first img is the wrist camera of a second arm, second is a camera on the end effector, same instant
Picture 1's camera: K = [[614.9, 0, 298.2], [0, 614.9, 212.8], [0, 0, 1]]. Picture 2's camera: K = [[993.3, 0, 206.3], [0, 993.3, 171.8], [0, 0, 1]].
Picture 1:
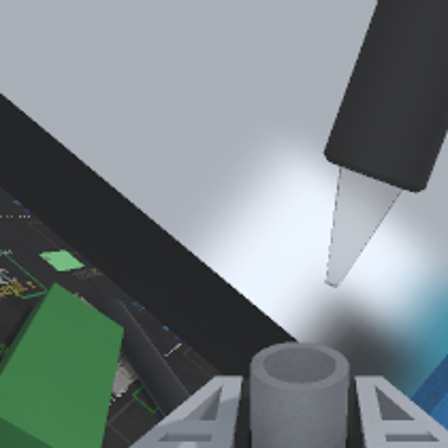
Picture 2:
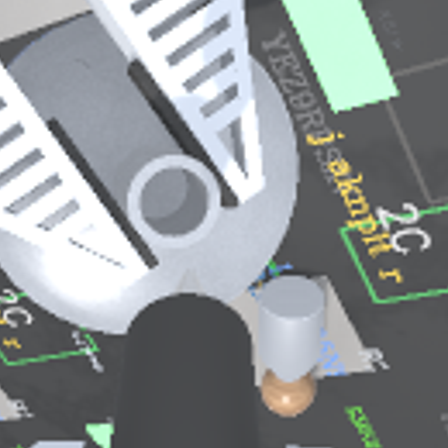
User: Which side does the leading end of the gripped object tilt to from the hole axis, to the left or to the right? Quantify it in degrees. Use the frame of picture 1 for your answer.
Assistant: 18 degrees left
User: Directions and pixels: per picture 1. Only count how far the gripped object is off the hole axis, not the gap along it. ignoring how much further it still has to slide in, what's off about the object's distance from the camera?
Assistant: it's too far
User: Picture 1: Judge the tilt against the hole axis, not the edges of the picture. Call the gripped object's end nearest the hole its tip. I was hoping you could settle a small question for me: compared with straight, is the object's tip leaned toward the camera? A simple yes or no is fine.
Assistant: Yes
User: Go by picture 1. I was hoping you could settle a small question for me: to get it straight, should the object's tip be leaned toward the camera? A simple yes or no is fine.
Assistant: No
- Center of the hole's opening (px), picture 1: (299, 364)
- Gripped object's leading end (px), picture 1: (331, 284)
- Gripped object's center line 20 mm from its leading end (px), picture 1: (375, 166)
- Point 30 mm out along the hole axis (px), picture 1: (302, 168)
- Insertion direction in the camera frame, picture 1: [-0.01, 0.97, 0.26]
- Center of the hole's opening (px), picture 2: (174, 202)
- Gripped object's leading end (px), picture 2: (190, 276)
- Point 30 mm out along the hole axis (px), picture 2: (215, 236)
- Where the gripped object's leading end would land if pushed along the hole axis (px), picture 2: (178, 263)
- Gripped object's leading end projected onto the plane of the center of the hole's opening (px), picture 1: (330, 339)
